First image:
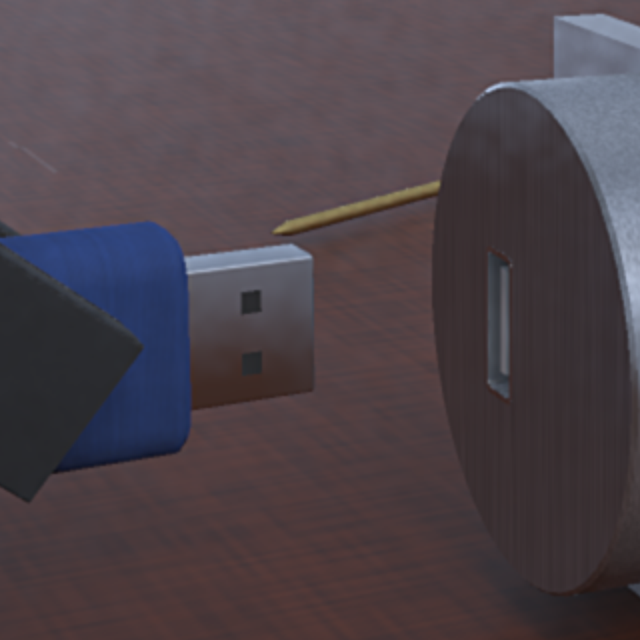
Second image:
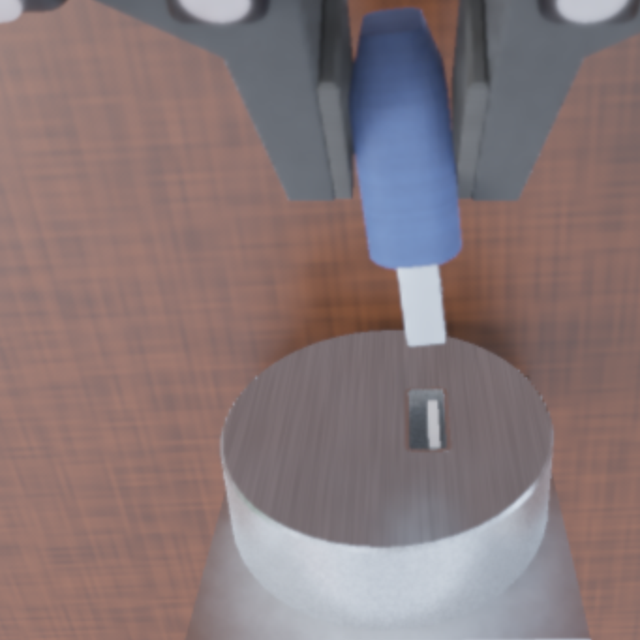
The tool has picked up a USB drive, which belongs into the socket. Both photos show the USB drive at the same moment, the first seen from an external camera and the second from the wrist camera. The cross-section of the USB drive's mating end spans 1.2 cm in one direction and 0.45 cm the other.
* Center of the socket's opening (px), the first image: (499,325)
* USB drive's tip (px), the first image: (304,317)
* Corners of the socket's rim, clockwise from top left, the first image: (488,250), (509,263), (509,400), (488,384)
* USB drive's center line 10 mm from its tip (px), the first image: (192,333)
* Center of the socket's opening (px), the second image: (426,418)
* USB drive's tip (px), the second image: (425,317)
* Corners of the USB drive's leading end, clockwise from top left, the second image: (407,294), (441,290), (446,344), (407,347)
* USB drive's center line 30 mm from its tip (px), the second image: (397,76)
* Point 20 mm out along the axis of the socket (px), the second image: (425,291)
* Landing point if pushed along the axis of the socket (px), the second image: (426,432)
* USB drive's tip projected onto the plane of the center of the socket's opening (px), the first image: (499,294)
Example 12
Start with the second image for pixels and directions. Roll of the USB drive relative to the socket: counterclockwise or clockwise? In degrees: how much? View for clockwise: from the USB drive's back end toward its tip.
0.0°
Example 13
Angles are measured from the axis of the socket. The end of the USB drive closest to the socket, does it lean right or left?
It leans right.
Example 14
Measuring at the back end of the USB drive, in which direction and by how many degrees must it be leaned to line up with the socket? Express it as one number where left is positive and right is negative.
-5.2°
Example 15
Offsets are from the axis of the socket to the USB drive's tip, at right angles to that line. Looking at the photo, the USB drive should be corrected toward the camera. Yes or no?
No
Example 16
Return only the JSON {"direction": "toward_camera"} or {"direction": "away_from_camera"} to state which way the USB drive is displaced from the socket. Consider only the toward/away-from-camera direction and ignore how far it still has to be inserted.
{"direction": "toward_camera"}
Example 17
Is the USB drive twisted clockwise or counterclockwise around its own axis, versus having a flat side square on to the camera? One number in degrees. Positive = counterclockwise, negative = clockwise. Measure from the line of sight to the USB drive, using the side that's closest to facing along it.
-2.2
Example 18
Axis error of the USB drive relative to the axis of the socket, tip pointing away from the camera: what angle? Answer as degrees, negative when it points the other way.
+0.3
